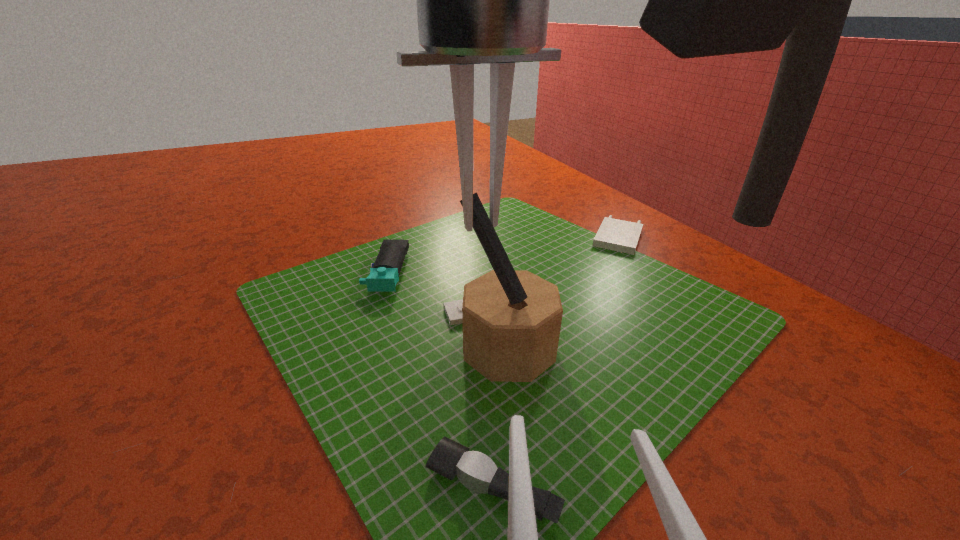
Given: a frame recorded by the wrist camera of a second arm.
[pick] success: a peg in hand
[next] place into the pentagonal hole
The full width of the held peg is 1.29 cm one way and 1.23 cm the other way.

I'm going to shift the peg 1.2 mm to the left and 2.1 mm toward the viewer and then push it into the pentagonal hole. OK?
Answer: No. That move goes the wrong way. Swing the peg's rear end 29.0 degrees to the right and 19.4 degrees toward the viewer, pivoting on its bottom. Move the peg 1.2 mm to the left and 2.1 mm away from the viewer. Then guide it straight in.
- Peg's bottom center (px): (519, 300)
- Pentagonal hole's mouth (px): (517, 303)
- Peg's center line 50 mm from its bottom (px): (488, 237)
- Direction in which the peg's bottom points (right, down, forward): [0.44, 0.88, 0.15]
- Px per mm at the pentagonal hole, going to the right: 1.4
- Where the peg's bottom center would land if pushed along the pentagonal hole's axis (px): (519, 305)
